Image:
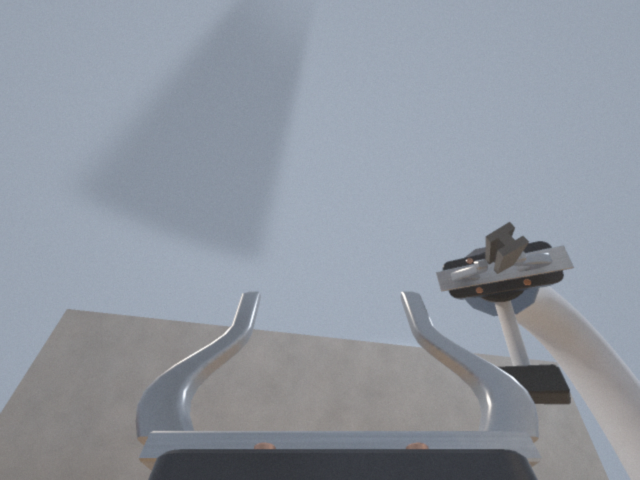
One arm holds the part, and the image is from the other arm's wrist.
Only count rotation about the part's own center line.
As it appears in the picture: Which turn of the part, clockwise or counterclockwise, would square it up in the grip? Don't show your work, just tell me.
clockwise
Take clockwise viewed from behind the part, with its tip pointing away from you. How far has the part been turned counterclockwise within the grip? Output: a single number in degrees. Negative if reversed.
-20
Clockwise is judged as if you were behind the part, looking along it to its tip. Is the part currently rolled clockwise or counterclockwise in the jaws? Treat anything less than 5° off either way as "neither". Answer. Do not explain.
clockwise
